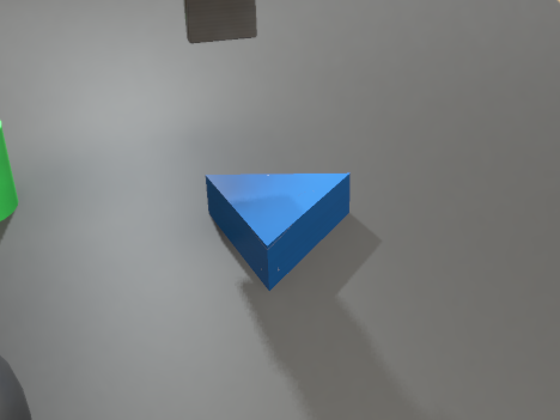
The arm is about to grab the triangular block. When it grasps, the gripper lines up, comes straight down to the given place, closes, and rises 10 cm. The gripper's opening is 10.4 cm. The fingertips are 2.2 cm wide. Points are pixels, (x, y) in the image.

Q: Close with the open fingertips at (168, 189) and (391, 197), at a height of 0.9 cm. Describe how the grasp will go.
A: It's held firmly, and lifts cleanly.
